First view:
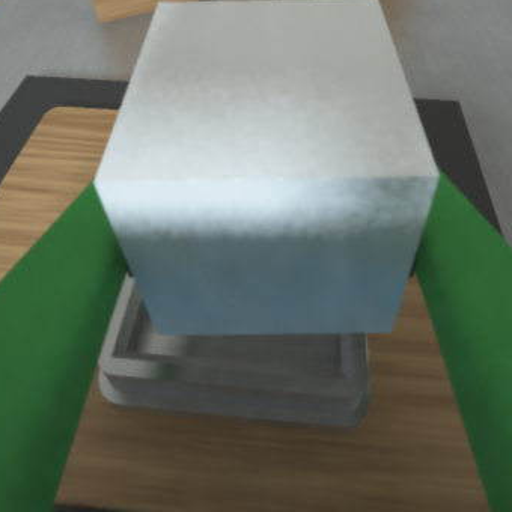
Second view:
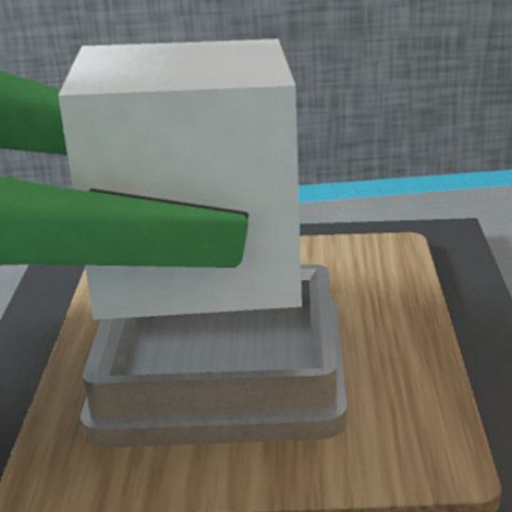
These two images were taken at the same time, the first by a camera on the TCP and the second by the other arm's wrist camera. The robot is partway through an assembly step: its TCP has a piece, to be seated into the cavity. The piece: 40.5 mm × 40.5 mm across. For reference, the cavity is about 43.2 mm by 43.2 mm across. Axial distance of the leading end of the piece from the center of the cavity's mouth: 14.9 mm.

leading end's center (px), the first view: (273, 228)
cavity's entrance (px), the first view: (245, 253)
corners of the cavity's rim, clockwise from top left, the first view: (175, 171), (336, 183), (342, 367), (124, 347)
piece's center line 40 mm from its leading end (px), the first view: (267, 83)
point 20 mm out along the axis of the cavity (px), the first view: (242, 202)
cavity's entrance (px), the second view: (216, 317)
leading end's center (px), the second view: (198, 271)
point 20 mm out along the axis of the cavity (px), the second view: (208, 236)
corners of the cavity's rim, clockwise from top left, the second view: (133, 278), (309, 272), (313, 363), (106, 370)
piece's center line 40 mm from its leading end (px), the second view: (181, 79)
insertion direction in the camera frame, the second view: [0.02, 0.84, 0.55]
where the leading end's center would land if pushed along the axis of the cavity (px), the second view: (204, 332)
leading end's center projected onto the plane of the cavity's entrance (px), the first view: (272, 265)
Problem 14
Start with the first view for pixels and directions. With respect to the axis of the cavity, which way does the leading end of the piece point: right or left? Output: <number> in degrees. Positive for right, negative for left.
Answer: 1.9
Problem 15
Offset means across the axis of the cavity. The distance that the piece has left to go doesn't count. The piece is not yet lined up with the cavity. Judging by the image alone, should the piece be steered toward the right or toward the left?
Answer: Toward the left
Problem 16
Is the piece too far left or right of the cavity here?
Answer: right
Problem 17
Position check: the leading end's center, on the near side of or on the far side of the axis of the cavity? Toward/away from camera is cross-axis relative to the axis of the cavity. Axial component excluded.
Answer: near side
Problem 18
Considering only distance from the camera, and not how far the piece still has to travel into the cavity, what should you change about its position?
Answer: Move it farther from the camera
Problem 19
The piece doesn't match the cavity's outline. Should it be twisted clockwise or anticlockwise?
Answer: clockwise
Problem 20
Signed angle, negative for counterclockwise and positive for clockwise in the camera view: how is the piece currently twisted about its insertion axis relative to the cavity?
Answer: -4.7°
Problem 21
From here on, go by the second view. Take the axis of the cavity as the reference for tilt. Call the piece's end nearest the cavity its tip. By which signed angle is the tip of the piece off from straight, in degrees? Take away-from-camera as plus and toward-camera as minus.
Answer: -1.9°
